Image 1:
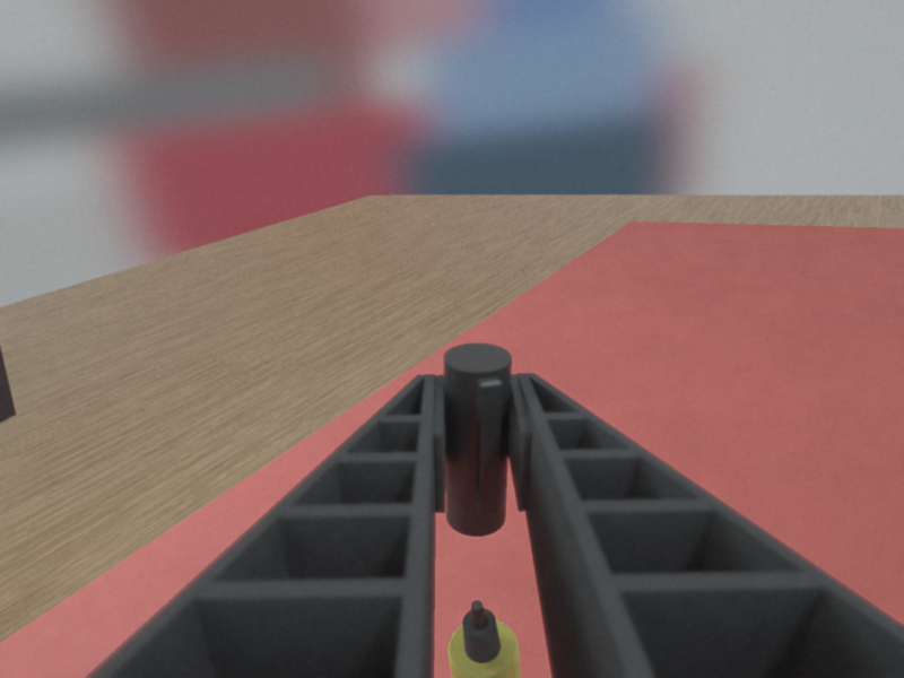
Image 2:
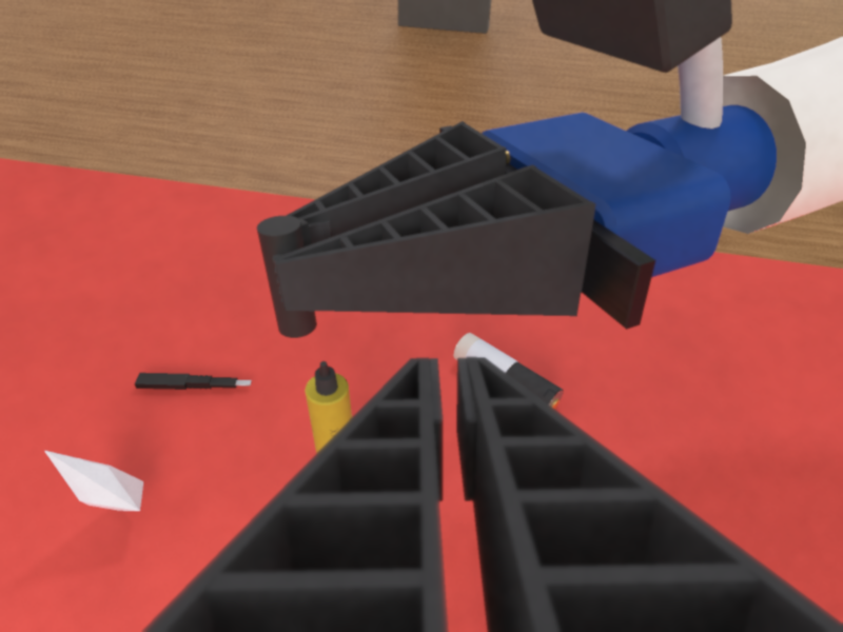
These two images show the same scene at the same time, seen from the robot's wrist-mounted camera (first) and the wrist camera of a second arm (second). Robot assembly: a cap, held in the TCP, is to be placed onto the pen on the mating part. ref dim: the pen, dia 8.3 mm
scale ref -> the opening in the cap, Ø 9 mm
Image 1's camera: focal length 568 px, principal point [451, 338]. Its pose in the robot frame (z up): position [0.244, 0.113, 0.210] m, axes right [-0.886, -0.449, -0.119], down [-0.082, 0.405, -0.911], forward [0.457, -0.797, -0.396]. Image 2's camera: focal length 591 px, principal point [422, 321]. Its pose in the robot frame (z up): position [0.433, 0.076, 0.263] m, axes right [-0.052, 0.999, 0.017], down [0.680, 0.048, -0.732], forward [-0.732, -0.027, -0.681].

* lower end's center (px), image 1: [475, 516]
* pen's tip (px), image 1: [476, 604]
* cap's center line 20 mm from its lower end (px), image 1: [476, 437]
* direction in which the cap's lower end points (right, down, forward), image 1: [0.01, 0.92, 0.40]
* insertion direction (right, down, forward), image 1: [0.12, 0.91, 0.40]
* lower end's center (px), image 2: [297, 326]
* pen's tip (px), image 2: [323, 363]
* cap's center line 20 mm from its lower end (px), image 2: [288, 276]
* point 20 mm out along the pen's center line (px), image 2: [317, 322]
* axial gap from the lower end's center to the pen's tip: 19 mm
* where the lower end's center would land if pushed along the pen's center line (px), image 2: [304, 364]
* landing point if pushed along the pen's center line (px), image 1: [484, 580]

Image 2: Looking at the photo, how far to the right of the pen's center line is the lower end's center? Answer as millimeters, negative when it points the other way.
-7

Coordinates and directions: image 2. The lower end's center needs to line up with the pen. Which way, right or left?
right

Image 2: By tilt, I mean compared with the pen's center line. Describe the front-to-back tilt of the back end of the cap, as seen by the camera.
Leaning away from the camera

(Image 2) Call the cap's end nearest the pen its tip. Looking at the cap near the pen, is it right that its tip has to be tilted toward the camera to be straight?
No

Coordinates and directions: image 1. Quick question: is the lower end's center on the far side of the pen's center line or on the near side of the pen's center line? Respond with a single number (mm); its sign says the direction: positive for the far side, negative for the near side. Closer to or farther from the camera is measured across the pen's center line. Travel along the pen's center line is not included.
6

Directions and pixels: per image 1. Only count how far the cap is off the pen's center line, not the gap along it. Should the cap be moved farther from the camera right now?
No
